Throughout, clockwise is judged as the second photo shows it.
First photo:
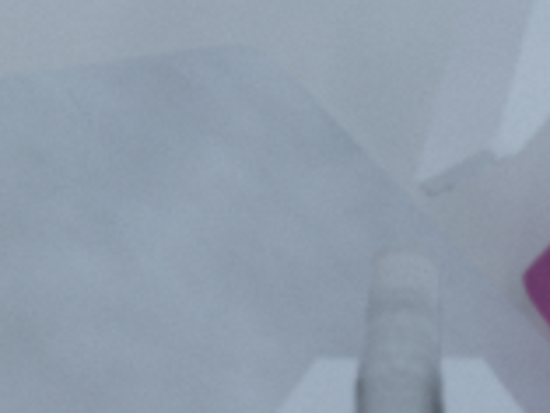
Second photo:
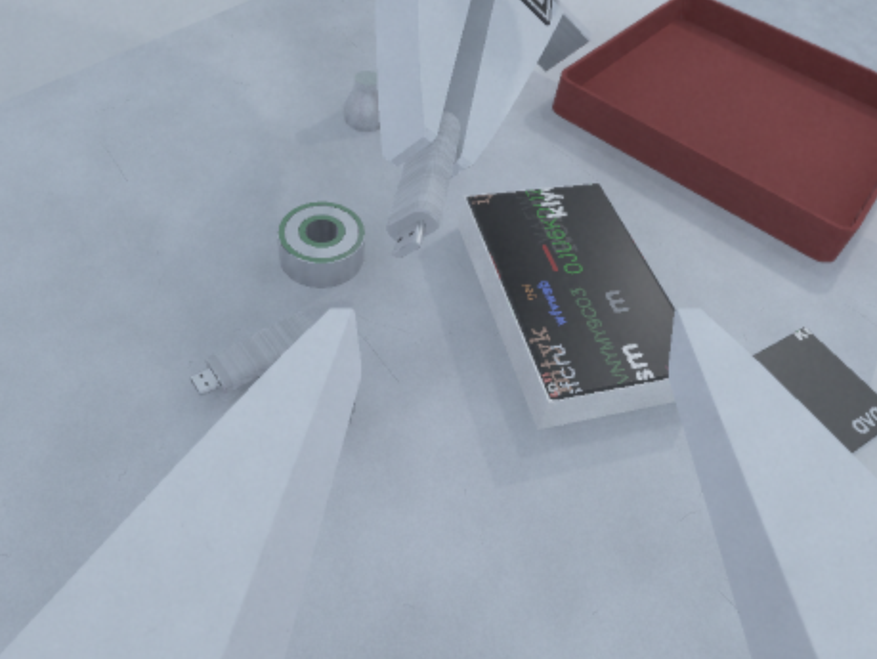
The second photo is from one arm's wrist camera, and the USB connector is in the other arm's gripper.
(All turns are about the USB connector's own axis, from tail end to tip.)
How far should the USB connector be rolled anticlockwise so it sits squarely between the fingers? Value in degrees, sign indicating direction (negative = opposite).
5
